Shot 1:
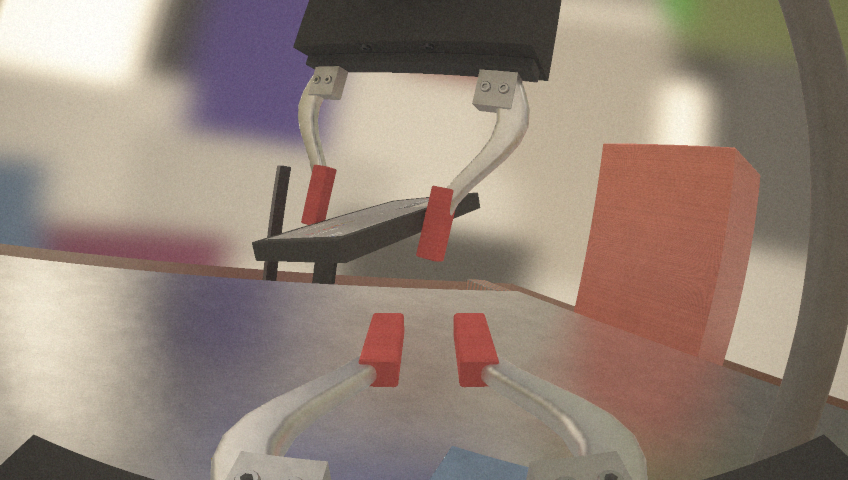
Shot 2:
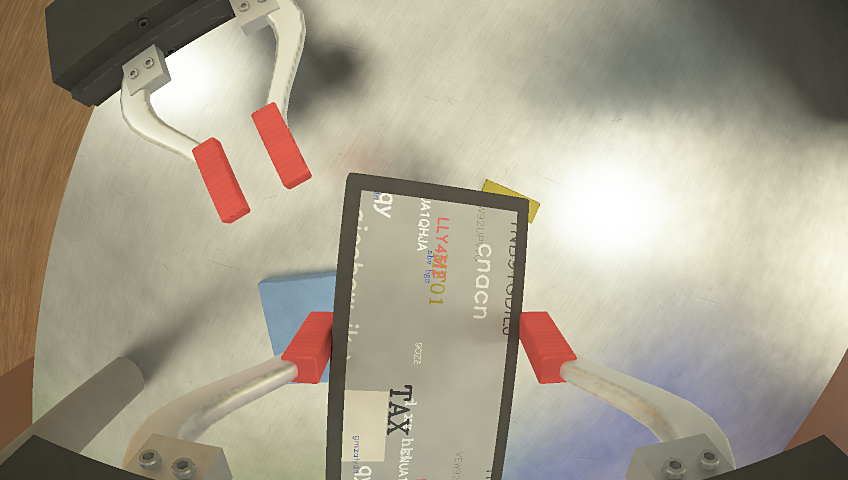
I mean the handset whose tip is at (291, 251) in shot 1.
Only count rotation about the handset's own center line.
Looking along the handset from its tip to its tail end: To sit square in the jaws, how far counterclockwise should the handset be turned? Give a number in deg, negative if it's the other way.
-16
